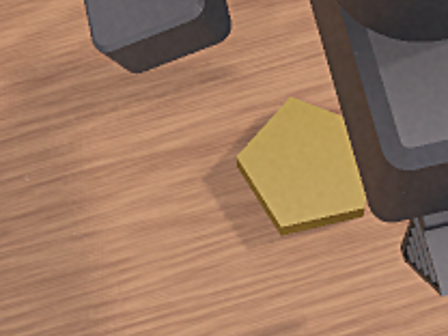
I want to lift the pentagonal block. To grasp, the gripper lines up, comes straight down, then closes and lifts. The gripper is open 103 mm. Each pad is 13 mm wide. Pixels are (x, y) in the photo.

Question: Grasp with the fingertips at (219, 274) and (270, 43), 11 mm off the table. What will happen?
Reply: It slips out as the fingers close.
